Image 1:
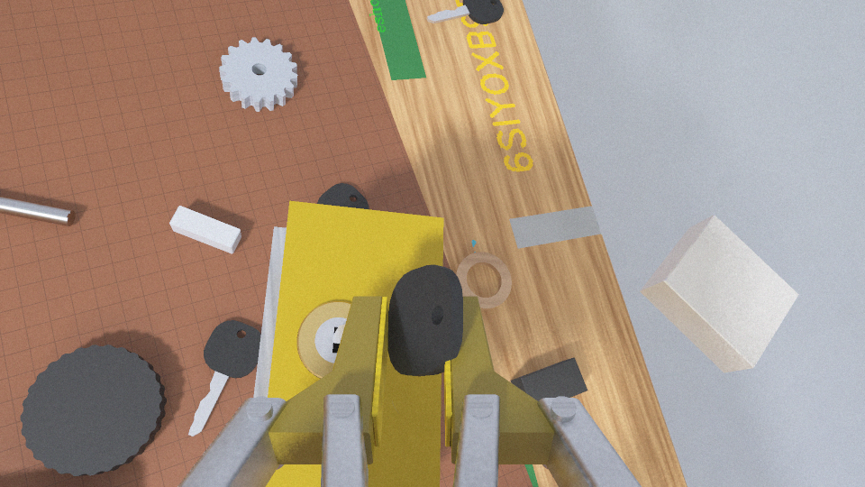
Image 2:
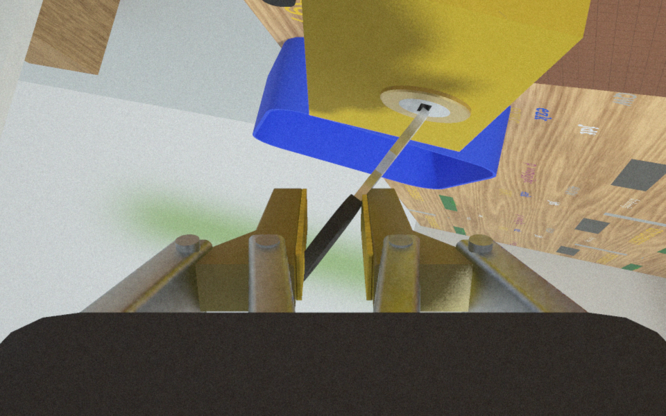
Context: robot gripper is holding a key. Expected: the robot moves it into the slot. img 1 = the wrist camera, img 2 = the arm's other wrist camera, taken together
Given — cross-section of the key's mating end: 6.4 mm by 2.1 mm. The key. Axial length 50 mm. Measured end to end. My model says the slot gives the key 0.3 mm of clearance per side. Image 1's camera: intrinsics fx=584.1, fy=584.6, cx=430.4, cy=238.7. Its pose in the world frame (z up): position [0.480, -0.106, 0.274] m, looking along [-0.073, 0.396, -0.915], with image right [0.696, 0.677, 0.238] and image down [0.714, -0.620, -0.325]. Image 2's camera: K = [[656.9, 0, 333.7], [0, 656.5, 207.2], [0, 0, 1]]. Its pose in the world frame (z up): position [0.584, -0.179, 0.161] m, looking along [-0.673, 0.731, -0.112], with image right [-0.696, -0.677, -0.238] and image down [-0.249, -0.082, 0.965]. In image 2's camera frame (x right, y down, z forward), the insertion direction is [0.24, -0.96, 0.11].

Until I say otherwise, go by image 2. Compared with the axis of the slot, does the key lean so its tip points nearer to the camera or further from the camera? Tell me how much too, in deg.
further, 4°
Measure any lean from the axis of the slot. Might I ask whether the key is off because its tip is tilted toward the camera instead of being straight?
No
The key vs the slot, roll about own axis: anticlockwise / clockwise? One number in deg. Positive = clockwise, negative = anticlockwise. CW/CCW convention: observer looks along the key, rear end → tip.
-1
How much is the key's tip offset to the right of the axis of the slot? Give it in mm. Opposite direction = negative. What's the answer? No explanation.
0.6
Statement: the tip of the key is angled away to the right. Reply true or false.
true
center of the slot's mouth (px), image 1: [338, 340]
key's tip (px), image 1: [336, 339]
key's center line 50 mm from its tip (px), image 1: [456, 313]
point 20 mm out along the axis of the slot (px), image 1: [346, 326]
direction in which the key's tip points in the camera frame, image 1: [-0.61, 0.24, 0.76]
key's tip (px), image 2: [426, 111]
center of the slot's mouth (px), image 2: [424, 108]
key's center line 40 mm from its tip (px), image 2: [322, 244]
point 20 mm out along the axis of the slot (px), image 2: [405, 189]
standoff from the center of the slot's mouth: 0.6 mm
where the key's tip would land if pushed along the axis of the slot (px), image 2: [426, 108]
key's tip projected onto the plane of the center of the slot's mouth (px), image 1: [336, 339]
